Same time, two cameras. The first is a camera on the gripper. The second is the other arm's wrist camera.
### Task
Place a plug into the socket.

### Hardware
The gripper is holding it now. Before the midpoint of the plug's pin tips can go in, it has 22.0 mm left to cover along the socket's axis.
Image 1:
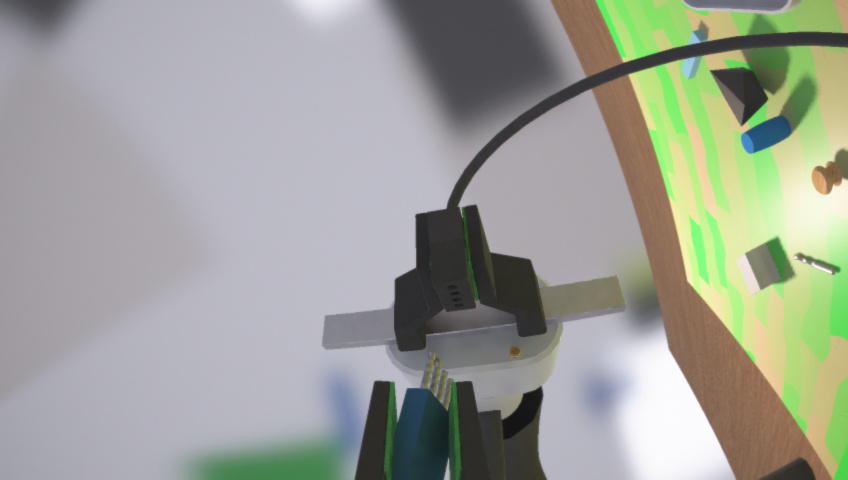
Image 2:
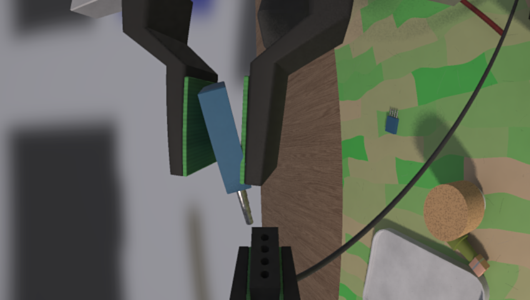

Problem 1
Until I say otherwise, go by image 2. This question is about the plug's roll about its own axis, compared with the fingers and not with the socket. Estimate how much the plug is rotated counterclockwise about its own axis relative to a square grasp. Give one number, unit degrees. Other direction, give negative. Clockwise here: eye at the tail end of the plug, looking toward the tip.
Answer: 23
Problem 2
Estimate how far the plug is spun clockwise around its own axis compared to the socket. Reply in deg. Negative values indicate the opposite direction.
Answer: -12
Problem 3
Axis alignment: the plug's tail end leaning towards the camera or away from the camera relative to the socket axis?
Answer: Away
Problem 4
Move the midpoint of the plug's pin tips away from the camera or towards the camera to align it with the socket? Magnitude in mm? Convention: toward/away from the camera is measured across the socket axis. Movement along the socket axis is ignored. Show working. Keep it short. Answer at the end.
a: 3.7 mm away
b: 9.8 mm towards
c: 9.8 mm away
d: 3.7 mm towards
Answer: Image 2: tip at (246, 208), socket at (265, 254)
Image 1: tip at (441, 367), socket at (455, 297)
Let g be the gap along the axis, d the offset away from image 2's camera, and s the offset to the right in image 2
s ≈ -5.1 mm
In image 2 it looks 13.7 mm out along the axis: 0.49 g + 0.87 d + 0.05 s = 13.7
In image 1 it looks 19.4 mm out along the axis: 0.93 g - 0.37 d - 0.06 s = 19.4
Solving: g = 22.0 mm, d = 3.7 mm
So: d
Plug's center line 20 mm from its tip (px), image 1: (426, 433)
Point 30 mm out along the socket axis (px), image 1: (464, 394)
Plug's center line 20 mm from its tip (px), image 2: (228, 145)
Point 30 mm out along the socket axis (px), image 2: (265, 198)
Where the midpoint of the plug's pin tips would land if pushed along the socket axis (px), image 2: (250, 246)
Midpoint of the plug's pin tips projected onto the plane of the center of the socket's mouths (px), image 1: (436, 295)
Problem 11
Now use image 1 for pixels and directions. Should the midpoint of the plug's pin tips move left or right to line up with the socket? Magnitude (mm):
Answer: 5.7 mm right
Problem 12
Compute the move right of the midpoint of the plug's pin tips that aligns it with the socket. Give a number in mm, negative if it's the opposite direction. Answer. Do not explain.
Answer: 5.7
